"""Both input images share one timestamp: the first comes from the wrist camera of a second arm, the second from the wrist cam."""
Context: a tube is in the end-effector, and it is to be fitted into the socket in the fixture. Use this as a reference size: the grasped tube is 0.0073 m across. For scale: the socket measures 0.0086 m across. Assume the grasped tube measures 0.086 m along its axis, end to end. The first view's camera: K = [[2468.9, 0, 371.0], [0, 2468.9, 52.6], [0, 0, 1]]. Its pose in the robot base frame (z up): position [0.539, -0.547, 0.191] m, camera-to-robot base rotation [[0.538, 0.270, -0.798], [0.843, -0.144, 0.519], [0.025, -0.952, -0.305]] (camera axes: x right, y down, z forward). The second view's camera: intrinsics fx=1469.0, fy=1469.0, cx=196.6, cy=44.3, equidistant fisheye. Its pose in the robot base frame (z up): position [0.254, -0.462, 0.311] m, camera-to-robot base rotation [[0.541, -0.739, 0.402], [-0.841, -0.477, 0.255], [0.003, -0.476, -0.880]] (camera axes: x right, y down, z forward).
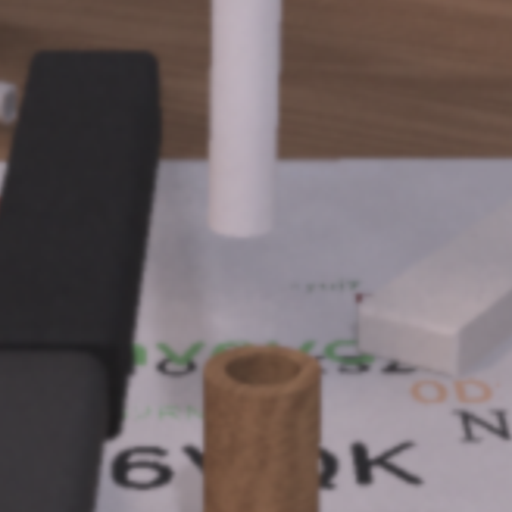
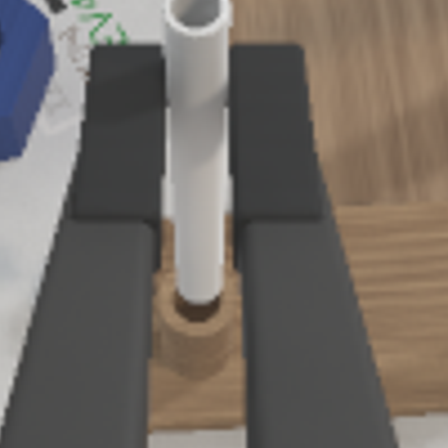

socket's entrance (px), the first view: (262, 369)
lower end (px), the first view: (241, 224)
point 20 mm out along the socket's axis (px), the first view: (264, 202)
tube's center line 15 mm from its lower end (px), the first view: (244, 95)
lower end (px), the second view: (199, 281)
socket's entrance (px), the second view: (197, 299)
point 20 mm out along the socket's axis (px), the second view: (197, 259)
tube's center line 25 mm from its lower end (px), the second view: (198, 222)
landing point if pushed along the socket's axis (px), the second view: (199, 314)
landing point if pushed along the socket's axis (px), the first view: (239, 365)
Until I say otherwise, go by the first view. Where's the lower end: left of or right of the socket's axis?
left
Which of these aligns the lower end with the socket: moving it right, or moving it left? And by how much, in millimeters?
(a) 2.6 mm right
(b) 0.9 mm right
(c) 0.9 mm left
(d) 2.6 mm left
a
